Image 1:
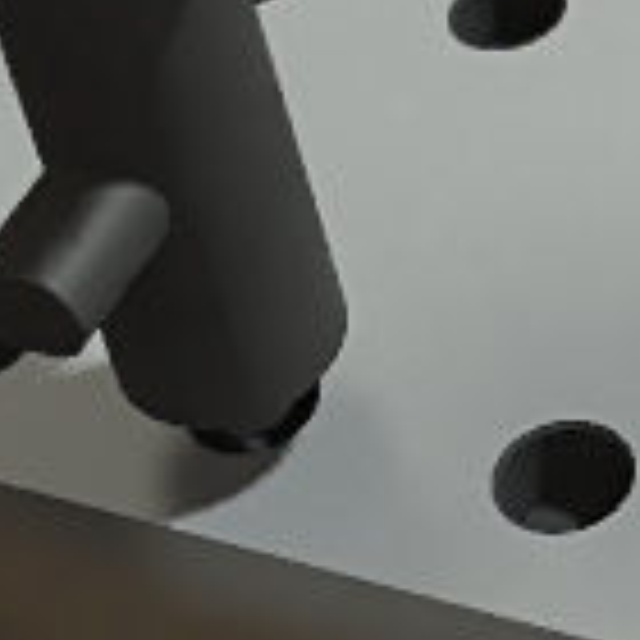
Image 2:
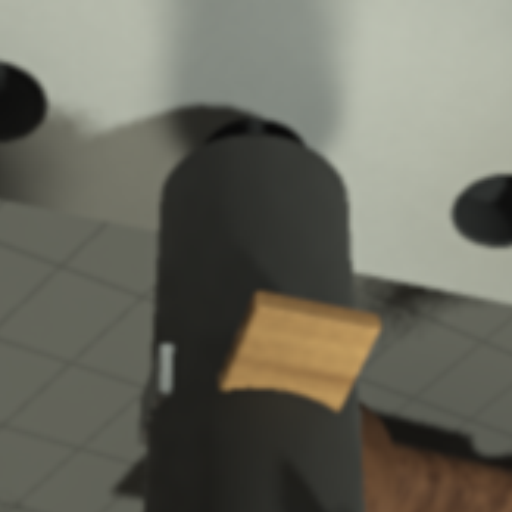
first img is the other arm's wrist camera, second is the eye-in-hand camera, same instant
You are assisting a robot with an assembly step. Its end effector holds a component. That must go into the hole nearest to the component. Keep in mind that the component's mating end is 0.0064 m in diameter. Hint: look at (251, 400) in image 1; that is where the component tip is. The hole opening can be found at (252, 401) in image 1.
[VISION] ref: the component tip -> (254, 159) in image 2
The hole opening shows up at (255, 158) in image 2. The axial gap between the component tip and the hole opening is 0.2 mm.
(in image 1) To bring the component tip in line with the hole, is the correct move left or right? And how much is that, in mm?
0.0 mm
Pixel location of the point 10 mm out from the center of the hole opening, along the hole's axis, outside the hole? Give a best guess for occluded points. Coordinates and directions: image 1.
(210, 272)
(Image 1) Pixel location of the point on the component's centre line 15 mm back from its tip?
(186, 203)
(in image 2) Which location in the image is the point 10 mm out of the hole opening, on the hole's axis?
(255, 253)
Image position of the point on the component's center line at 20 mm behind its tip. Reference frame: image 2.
(254, 361)
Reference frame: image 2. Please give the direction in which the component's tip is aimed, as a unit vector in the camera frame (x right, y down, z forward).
[0.00, -0.68, 0.74]
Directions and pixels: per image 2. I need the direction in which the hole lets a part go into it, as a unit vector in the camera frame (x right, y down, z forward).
[0.00, -0.68, 0.74]
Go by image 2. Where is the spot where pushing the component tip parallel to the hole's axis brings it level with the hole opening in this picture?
(254, 158)
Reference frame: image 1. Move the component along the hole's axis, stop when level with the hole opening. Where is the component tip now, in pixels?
(251, 401)
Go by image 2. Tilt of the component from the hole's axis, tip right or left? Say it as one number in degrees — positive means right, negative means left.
0.0
